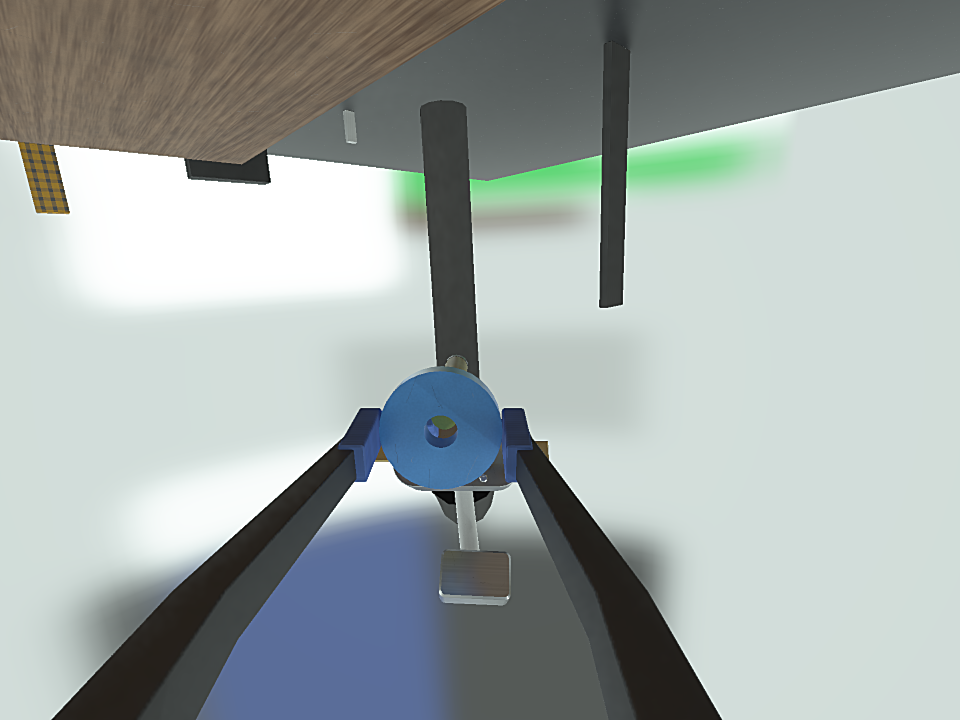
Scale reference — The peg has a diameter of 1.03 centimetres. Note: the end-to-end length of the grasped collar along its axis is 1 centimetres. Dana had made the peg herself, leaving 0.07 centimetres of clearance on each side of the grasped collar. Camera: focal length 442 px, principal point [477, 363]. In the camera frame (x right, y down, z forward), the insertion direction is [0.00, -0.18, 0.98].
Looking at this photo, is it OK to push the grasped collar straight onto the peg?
Yes. It's lined up and straight, so push it straight on.

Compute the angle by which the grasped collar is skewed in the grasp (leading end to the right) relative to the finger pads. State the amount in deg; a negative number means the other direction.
0

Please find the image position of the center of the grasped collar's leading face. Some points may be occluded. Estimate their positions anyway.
[442, 423]

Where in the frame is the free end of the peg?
[444, 416]

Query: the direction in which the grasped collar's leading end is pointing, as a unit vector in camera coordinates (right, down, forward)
[0.00, -0.18, 0.98]

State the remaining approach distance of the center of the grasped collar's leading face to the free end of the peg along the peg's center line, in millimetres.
7.9 mm

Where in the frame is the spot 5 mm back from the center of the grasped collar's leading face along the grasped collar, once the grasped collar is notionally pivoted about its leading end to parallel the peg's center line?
[441, 427]

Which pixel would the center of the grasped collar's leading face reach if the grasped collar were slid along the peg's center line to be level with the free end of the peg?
[444, 416]

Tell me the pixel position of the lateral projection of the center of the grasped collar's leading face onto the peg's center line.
[442, 423]

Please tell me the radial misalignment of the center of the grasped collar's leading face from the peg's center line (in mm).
0.0
